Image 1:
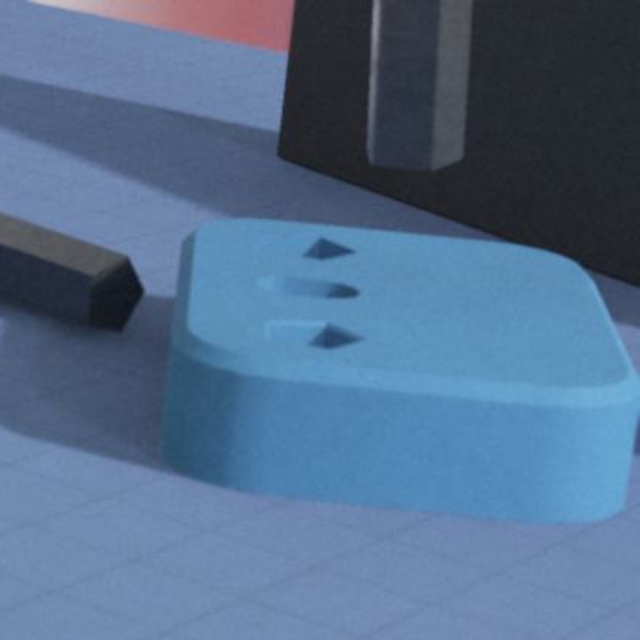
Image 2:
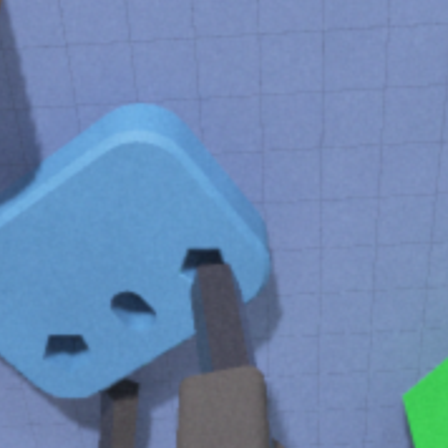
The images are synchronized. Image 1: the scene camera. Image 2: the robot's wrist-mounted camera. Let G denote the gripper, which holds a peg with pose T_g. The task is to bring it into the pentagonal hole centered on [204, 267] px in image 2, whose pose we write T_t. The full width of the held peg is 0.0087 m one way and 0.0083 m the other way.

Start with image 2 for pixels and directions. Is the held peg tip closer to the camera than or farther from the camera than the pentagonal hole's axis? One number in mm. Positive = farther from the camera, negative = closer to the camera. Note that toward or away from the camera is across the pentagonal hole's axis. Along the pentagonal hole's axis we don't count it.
-9.6

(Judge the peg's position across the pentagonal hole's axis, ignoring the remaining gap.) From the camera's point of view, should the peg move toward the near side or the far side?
Toward the far side.

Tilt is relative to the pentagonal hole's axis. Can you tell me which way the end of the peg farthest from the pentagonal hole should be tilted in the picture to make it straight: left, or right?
Left

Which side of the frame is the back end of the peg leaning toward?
Right

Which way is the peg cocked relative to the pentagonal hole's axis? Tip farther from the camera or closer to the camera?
closer

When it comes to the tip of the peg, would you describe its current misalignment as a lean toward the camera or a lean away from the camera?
Toward

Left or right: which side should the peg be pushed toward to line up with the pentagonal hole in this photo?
left
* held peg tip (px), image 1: (411, 157)
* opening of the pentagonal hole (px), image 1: (311, 333)
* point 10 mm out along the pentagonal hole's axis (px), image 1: (323, 229)
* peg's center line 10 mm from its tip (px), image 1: (416, 47)
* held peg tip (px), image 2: (214, 282)
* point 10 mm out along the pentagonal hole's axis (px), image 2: (204, 297)
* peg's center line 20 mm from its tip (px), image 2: (228, 361)
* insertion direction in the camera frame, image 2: [-0.02, -0.61, 0.79]
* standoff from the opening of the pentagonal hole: 19.0 mm
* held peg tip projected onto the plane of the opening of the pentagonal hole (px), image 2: (213, 223)
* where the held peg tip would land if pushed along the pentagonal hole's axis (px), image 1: (384, 361)

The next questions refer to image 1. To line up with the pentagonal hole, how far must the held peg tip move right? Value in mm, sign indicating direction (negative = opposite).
-7.0

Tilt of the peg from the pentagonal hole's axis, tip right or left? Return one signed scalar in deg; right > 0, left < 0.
4

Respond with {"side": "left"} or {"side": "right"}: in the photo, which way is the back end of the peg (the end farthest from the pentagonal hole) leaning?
{"side": "left"}

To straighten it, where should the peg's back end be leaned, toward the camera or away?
It should be leaned away from the camera.

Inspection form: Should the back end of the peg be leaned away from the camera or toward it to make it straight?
The back end should be leaned 4° away from the camera.
